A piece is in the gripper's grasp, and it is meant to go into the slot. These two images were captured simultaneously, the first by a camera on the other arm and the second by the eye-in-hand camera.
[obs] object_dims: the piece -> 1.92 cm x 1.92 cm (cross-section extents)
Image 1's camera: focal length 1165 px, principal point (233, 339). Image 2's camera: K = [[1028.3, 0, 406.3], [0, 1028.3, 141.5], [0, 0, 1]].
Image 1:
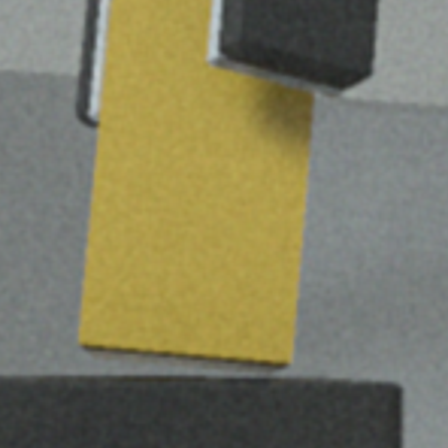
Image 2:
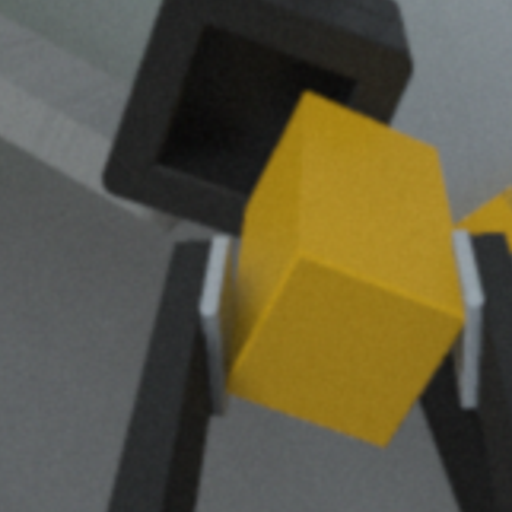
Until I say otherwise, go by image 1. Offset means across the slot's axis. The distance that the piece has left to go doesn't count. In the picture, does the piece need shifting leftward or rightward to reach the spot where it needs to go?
It needs shifting leftward.
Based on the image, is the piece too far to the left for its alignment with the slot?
No
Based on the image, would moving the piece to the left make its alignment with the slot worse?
No
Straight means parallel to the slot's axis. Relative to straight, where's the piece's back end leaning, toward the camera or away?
It's leaning away from the camera.
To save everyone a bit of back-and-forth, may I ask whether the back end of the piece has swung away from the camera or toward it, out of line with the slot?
Away
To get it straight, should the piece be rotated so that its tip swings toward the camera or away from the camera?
Away from the camera
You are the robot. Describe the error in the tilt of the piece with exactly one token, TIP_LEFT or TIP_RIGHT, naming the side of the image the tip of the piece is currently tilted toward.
TIP_LEFT
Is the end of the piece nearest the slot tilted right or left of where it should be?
left
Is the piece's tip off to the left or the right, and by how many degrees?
The left, 5°
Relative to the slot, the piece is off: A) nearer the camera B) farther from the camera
B
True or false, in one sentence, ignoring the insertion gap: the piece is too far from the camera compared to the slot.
True, it is too far from the camera.
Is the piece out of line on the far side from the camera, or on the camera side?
On the far side from the camera, 13.2 mm.
